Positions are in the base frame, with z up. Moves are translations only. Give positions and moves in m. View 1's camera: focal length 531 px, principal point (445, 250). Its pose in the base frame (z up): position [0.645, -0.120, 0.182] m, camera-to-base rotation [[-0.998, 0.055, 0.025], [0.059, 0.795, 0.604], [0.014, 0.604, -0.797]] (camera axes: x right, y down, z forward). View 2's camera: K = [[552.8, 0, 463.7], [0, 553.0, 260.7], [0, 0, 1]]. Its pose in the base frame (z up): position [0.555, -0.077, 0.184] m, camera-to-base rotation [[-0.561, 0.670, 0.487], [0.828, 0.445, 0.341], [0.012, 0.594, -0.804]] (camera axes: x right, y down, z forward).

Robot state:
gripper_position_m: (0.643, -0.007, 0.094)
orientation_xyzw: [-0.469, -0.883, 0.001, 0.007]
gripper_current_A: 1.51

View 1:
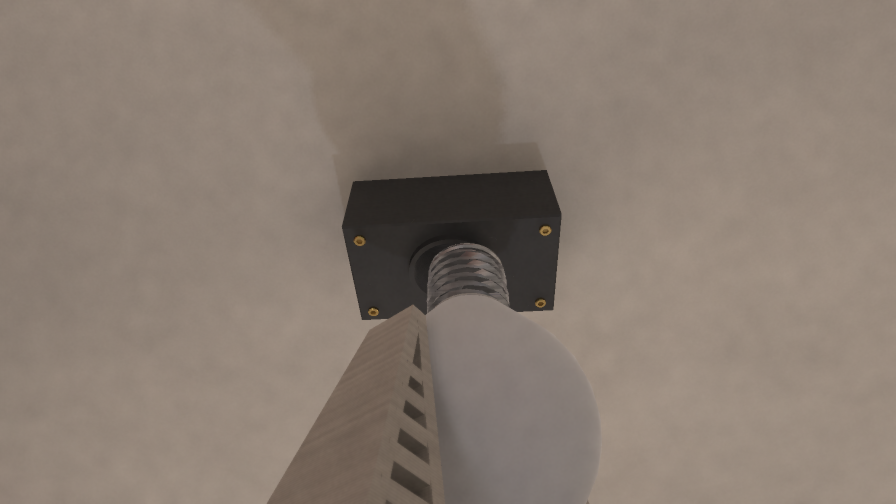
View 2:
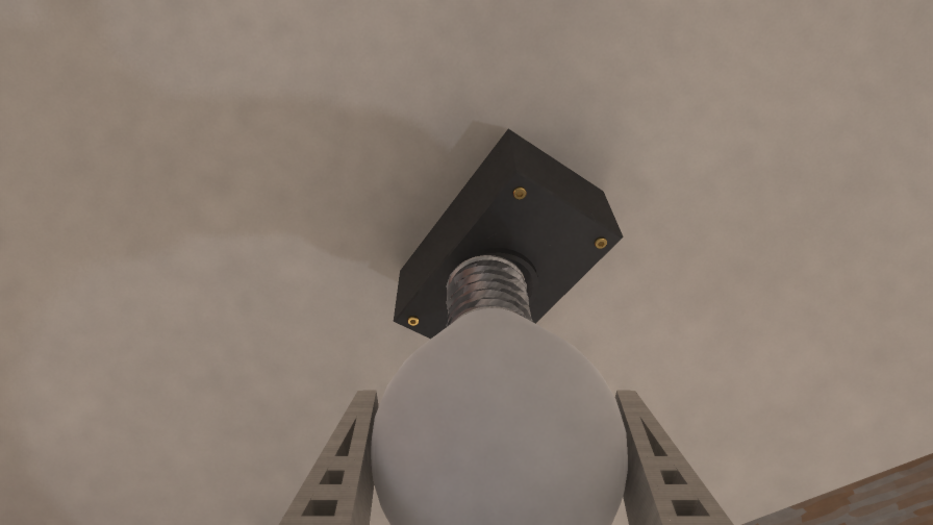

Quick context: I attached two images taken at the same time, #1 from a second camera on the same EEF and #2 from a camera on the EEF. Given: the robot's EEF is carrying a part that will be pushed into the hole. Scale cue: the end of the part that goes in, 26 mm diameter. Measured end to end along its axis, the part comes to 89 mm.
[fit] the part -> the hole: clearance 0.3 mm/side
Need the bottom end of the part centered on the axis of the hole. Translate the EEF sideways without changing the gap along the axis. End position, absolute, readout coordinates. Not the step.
(0.648, 0.001, 0.094)
